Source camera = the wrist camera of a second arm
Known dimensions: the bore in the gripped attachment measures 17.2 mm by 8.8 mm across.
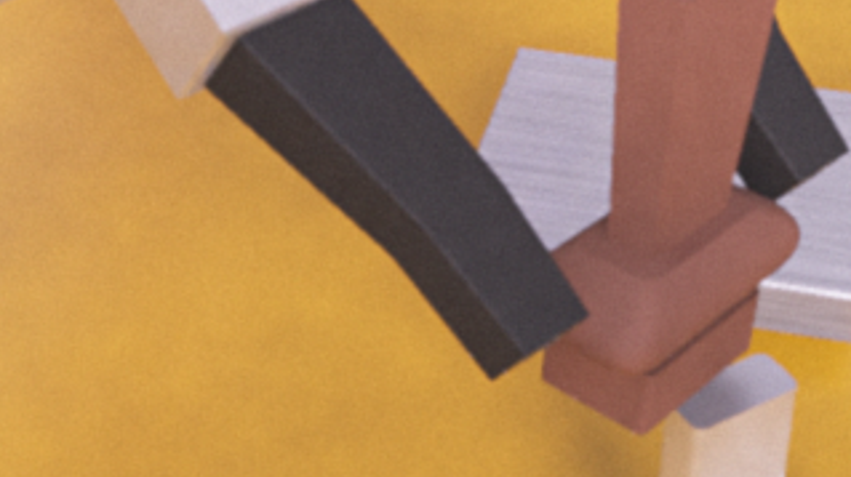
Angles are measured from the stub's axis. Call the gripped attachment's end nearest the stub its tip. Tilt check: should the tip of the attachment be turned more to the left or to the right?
right

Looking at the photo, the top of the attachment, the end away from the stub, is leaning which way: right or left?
right

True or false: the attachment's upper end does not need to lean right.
true

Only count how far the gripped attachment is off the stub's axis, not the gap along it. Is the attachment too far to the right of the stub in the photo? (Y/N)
N

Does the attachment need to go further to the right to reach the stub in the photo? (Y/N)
Y

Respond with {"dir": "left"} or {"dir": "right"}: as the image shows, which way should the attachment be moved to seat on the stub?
{"dir": "right"}

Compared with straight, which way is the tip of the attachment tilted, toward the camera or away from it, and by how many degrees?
Toward the camera, 4°

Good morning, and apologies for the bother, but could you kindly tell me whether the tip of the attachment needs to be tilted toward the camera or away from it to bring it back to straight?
Away

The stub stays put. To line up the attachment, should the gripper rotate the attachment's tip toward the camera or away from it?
Rotate the tip 4° away from the camera.

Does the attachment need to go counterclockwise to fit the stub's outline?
No

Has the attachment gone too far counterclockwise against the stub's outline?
Yes

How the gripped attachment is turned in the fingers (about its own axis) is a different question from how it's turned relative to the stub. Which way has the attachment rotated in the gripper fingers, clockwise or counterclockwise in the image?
Counterclockwise

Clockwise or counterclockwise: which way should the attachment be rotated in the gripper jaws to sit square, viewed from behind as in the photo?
Clockwise

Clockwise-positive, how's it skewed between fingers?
-7°
